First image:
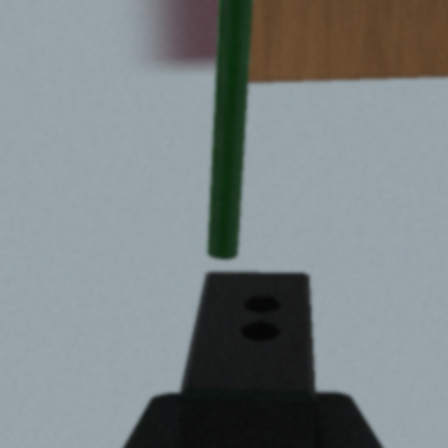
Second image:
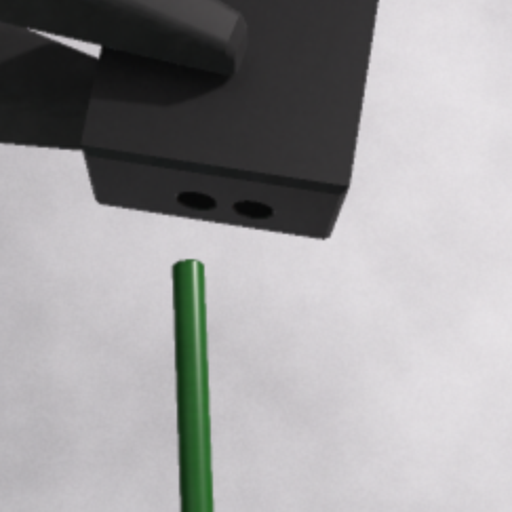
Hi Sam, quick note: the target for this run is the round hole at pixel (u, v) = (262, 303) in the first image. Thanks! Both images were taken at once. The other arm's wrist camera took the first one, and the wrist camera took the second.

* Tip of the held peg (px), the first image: [222, 256]
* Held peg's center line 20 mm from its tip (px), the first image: [229, 121]
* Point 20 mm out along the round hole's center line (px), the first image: [262, 189]
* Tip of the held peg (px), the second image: [188, 263]
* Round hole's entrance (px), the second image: [253, 210]
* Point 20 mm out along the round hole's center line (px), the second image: [231, 334]
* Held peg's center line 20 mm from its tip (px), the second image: [192, 399]
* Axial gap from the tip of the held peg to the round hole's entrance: 12.2 mm
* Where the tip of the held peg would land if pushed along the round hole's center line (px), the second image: [202, 185]
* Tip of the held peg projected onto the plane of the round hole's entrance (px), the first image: [223, 326]
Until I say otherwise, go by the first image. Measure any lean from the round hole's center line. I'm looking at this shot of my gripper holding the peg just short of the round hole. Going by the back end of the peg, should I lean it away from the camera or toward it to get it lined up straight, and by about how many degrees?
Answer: Toward the camera, 12°
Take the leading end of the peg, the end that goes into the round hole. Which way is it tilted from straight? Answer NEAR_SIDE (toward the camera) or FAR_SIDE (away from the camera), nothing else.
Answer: NEAR_SIDE
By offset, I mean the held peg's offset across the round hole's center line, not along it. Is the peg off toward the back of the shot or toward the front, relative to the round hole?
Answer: Toward the front
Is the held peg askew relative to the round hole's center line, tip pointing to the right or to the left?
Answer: Left
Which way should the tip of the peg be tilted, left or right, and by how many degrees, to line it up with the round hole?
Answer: Right, 4 degrees
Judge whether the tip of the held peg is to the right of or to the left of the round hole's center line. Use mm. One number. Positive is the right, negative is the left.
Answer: -6.2
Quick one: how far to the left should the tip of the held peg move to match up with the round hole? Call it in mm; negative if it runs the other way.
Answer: -6.2
